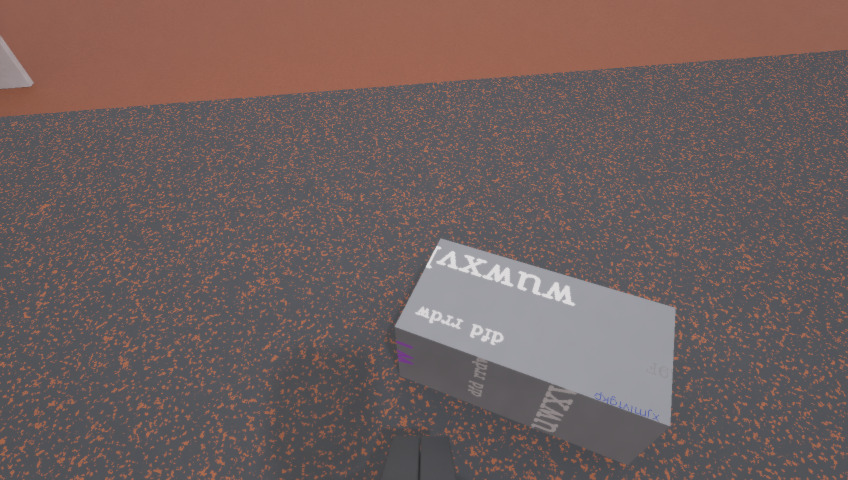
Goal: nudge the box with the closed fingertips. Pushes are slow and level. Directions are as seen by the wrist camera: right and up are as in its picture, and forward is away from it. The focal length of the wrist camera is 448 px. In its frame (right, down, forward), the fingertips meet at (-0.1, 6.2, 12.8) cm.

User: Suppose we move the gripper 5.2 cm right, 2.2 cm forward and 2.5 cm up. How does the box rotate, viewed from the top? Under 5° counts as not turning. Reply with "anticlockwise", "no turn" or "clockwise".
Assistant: anticlockwise

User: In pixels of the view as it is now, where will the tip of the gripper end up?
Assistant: (576, 349)

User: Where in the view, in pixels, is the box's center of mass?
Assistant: (528, 344)

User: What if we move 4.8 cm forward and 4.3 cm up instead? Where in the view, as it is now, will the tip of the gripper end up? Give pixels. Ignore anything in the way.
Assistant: (421, 288)
